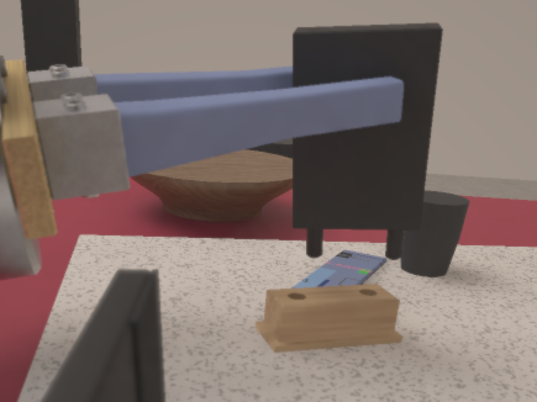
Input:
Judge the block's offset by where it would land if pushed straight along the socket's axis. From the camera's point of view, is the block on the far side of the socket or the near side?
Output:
The far side

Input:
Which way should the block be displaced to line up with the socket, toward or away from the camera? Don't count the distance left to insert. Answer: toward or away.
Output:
toward

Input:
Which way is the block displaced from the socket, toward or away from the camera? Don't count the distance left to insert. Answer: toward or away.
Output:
away

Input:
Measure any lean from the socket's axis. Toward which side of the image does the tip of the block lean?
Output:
Right

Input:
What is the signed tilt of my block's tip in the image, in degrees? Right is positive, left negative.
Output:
5°

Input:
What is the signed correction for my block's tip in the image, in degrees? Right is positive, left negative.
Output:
-5°

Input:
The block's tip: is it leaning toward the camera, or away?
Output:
away

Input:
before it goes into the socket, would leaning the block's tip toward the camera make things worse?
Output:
no

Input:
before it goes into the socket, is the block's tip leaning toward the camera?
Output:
no

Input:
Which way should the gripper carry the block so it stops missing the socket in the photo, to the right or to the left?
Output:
It should carry it to the left.

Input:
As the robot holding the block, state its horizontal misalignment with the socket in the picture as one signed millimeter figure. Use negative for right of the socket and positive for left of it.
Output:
-4.5 mm

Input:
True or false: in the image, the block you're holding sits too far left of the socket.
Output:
False

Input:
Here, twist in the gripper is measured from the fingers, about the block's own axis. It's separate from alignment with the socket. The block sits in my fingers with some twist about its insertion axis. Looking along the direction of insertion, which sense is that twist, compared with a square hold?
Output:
Clockwise

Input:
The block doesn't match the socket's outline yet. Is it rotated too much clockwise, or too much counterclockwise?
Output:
It's rotated too much clockwise.

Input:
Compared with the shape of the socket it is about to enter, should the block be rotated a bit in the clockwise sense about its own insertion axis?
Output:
No
